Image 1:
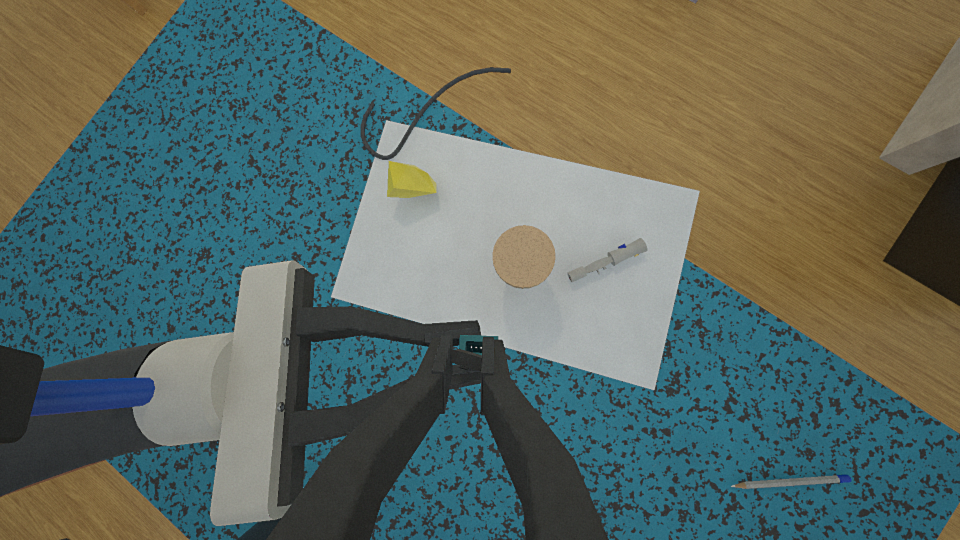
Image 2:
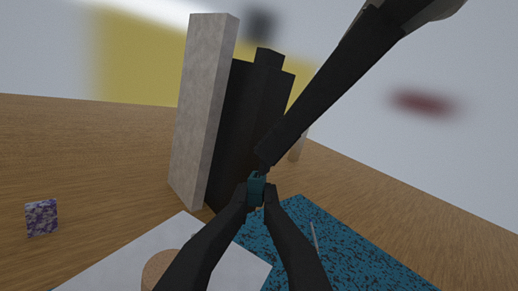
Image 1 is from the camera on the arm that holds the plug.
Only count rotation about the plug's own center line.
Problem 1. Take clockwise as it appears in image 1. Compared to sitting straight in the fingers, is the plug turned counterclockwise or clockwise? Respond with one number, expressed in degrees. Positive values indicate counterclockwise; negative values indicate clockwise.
-14
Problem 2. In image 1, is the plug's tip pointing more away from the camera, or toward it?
away
